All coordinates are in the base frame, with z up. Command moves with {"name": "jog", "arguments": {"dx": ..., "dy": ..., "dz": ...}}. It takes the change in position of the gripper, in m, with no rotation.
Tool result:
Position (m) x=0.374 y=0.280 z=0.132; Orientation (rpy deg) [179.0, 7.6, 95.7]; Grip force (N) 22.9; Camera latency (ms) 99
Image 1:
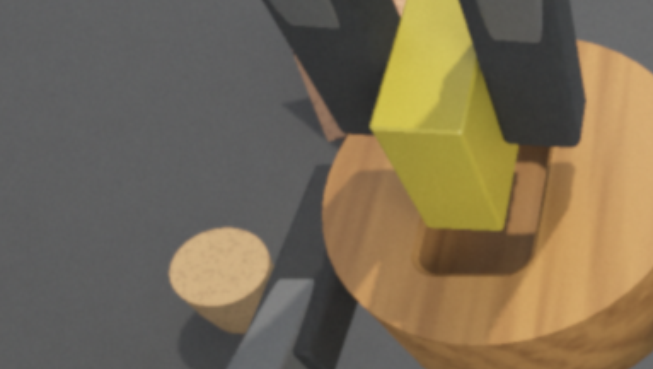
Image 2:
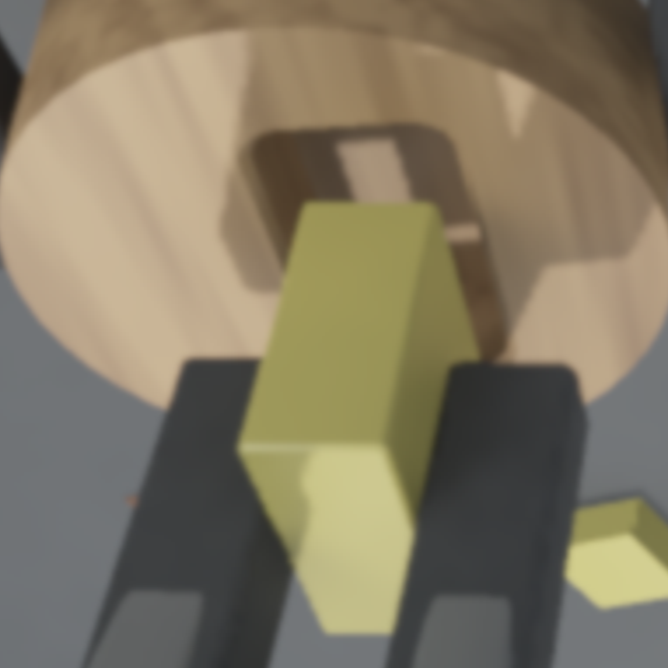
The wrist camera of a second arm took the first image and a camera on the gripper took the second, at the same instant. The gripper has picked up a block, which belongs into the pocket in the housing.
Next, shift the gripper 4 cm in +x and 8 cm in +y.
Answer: {"name": "jog", "arguments": {"dx": 0.040, "dy": 0.080, "dz": 0.000}}
